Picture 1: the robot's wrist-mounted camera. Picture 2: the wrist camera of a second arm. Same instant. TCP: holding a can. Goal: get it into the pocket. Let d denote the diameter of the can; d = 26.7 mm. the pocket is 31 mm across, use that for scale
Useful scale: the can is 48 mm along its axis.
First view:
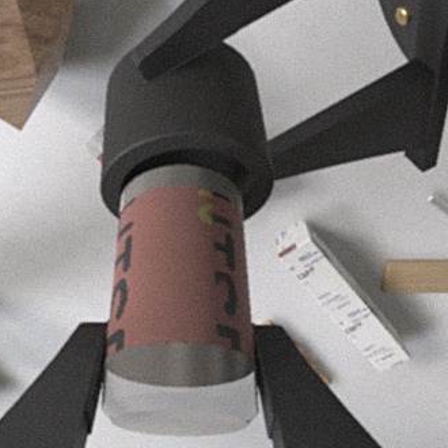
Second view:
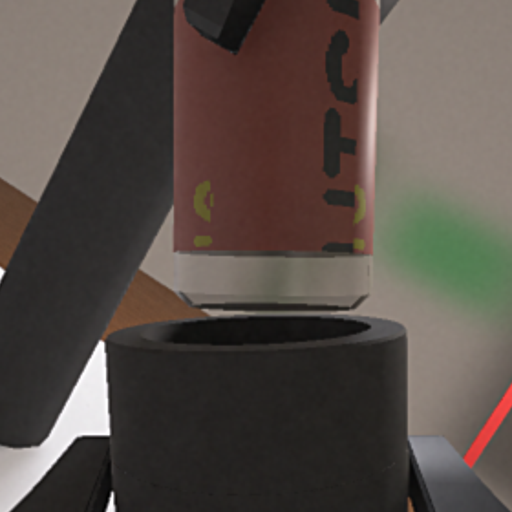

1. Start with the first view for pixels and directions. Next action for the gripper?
Tilt the can's back end 3° right and 2° away from the camera, pivoting on its leading end. Shift the can 2.0 mm away from the camera. Then push it straight in.
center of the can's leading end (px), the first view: [181, 199]
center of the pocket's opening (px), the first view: [186, 194]
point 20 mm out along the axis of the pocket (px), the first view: [191, 271]
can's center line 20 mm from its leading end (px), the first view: [180, 278]
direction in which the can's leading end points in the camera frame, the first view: [0.03, -0.84, 0.54]
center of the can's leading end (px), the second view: [271, 306]
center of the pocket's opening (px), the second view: [255, 328]
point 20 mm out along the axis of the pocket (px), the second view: [250, 178]
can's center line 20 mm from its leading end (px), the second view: [274, 158]
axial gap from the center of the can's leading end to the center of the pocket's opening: 2.8 mm
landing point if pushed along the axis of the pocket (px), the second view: [272, 326]
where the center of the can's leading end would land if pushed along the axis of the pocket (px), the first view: [180, 189]
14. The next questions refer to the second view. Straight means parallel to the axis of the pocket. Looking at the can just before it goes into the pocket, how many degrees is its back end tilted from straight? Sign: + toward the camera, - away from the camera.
-2°
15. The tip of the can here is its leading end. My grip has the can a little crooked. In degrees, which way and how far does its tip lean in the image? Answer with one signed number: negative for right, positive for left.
3°
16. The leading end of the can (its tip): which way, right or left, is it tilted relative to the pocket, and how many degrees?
Left, 3°
